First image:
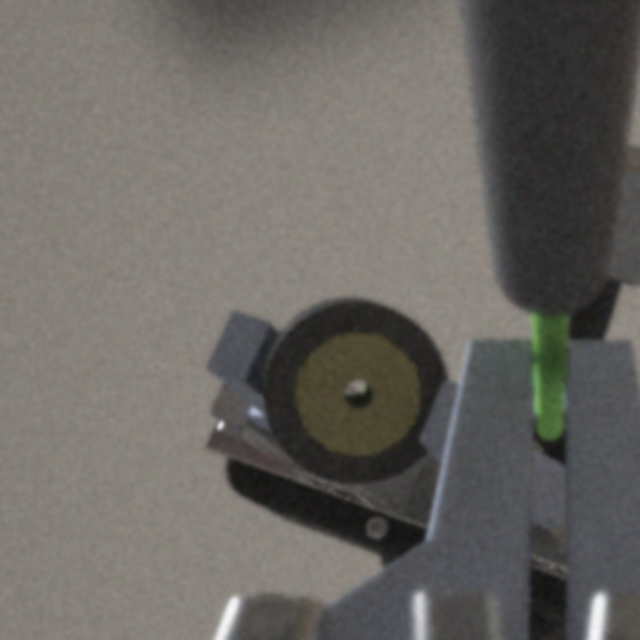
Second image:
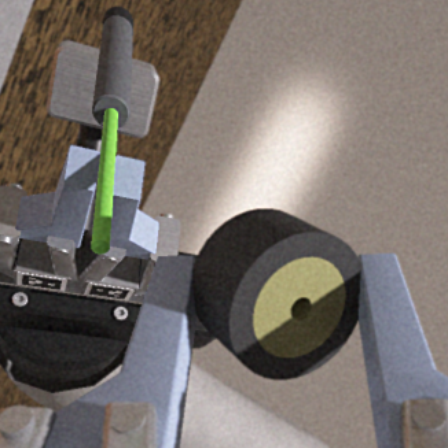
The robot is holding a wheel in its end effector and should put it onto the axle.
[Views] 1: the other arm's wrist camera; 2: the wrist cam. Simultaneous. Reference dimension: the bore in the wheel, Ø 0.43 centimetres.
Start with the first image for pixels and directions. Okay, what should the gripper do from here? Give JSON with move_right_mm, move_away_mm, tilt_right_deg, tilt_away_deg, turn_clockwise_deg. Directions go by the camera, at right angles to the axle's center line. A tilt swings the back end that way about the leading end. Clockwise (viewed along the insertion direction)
{"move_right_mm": 24.1, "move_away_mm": -16.5, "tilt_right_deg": 6, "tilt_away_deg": -26, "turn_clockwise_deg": 0}

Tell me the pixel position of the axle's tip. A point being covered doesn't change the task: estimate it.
[549, 429]

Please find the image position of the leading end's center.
[359, 394]

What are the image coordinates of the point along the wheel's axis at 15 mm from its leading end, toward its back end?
[351, 383]

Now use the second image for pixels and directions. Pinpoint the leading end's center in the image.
[254, 276]

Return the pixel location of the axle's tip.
[100, 249]

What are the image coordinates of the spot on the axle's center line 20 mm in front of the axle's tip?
[94, 320]

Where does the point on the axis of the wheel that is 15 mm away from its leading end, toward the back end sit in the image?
[295, 304]

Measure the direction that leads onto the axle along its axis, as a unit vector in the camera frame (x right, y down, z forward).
[-0.16, -0.66, 0.73]

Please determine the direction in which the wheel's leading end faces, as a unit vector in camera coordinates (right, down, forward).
[-0.50, -0.35, 0.79]

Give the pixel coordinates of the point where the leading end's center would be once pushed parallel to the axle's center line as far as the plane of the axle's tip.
[248, 246]

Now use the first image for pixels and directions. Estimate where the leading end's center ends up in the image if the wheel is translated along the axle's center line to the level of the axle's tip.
[347, 377]

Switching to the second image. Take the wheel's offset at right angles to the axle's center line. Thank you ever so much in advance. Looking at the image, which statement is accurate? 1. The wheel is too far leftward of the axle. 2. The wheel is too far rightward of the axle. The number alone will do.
2
